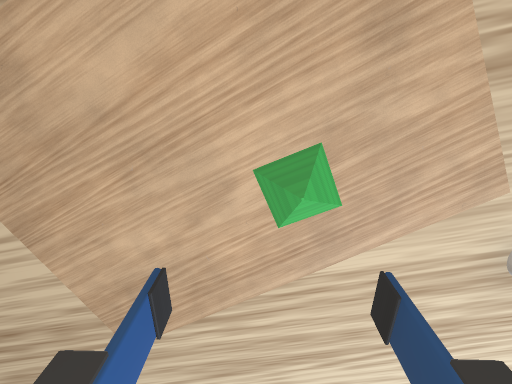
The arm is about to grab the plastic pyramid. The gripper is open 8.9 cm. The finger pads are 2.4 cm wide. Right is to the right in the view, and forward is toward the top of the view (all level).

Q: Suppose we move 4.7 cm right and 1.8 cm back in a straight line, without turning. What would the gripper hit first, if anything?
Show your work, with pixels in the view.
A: Path of the gripper's tip: (271, 291) to (372, 324)
Height above the table: 10.9 cm to 10.9 cm
Nothing is in the way.
Answer: Nothing
